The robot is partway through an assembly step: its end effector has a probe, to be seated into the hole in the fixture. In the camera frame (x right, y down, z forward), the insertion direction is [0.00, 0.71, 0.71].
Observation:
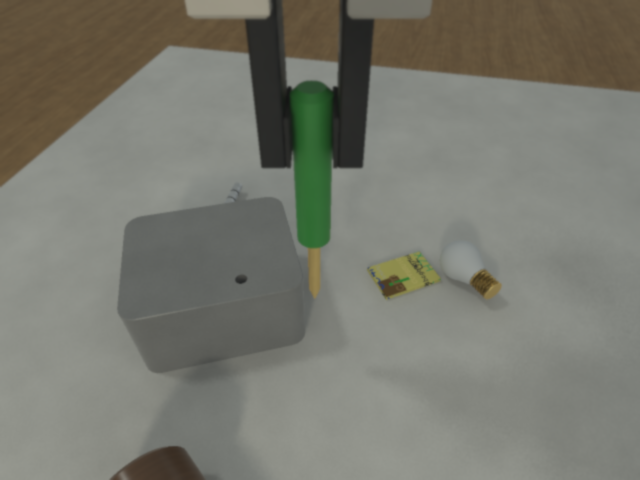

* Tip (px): (314, 298)
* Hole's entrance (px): (241, 279)
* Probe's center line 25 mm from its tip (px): (314, 257)
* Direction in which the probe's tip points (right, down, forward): [0.00, 0.71, 0.71]
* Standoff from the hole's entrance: 5 mm
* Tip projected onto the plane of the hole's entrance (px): (314, 306)
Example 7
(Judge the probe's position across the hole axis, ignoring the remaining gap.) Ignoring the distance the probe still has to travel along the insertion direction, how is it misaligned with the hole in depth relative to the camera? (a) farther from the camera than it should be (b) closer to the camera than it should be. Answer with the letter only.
b
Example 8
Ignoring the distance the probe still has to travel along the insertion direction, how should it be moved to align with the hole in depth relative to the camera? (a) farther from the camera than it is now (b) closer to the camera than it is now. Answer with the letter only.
a
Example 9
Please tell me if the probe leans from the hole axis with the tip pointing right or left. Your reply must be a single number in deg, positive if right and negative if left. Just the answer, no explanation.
0.0
